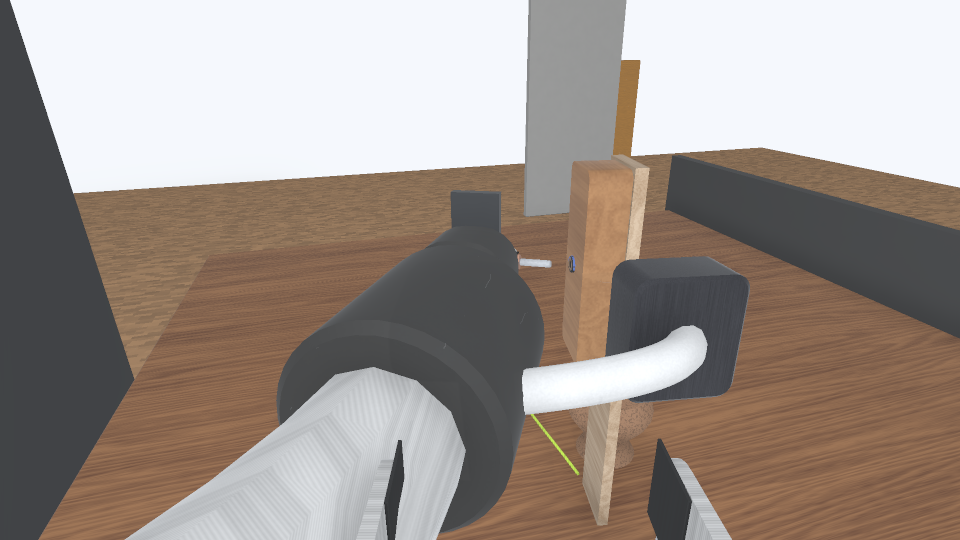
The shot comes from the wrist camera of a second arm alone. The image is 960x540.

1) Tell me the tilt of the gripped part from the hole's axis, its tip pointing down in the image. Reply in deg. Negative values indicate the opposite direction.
+7
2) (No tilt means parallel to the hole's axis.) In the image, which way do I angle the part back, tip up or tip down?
Tip up
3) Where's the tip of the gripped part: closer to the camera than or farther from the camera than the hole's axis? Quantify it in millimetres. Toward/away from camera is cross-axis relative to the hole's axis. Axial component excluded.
Unclear from this view: probably between 12.0 mm closer and 2.0 mm closer. A closer look or another angle would help.
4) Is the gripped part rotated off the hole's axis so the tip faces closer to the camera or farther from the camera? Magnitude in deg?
Unclear from this view: probably between 34° closer and 3° closer. I'd look again from closer, or from another side.
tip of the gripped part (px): (551, 264)
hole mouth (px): (570, 264)
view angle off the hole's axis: 76°
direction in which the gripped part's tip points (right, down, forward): [0.96, 0.07, -0.29]
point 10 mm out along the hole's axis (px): (553, 265)
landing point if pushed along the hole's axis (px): (573, 263)
